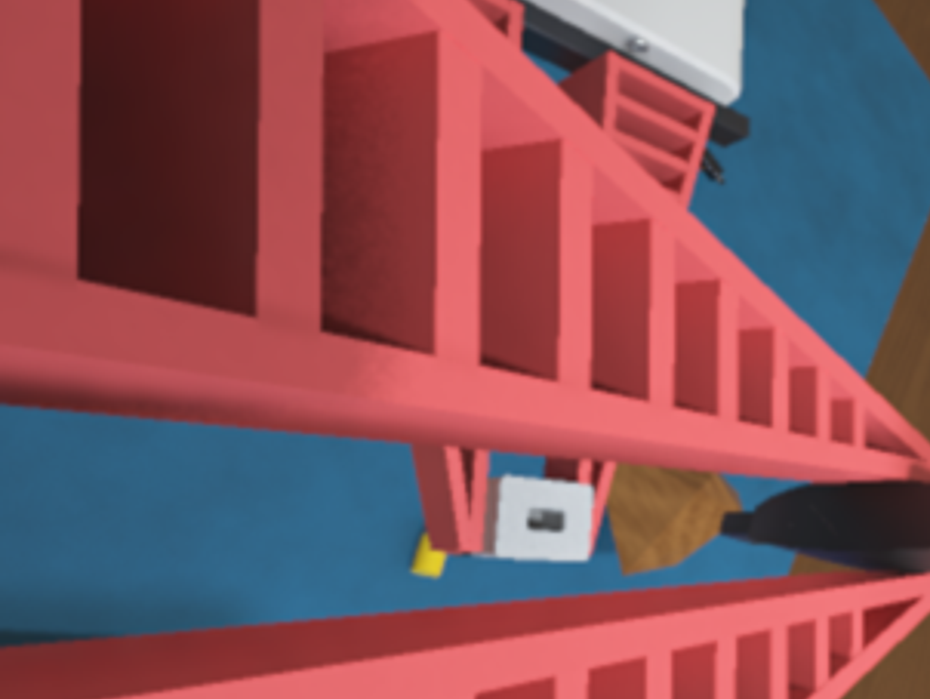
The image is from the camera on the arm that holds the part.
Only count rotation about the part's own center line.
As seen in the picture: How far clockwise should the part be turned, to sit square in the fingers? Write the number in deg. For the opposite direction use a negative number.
-15

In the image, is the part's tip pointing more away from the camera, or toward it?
away

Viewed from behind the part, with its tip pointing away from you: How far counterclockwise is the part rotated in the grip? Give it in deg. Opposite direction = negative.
-15
